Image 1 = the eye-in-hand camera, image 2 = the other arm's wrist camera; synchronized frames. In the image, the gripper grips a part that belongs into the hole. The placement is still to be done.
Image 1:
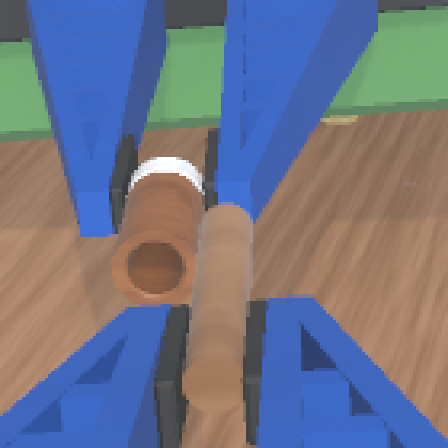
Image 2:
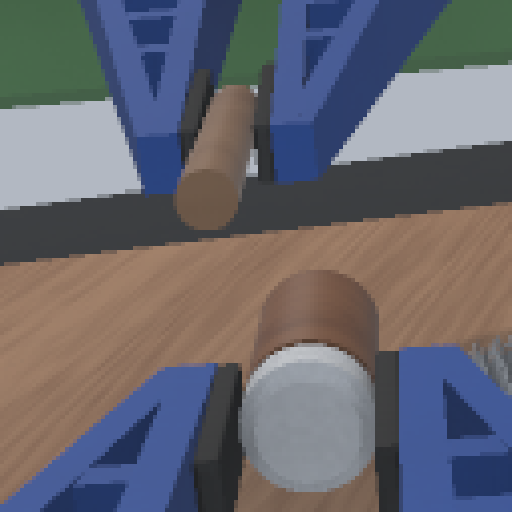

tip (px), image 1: (226, 227)
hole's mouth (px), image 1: (155, 270)
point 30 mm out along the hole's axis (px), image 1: (133, 405)
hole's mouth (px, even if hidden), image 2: (319, 327)
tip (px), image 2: (206, 200)
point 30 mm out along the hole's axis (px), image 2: (329, 232)
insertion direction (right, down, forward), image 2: [-0.04, 0.32, -0.95]
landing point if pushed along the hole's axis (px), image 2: (195, 230)
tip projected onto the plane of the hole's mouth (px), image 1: (229, 190)
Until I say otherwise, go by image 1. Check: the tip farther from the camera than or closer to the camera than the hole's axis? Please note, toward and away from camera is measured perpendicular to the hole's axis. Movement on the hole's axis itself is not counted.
closer
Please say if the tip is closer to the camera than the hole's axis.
yes
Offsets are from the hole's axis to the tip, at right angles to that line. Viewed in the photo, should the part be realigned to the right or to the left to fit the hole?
Left
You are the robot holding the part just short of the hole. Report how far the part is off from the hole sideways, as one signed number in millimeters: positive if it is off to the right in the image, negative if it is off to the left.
+7.0 mm
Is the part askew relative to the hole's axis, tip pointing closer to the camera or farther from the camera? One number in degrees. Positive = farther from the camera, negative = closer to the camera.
2
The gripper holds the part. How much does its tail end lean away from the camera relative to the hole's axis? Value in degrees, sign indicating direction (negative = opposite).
-2
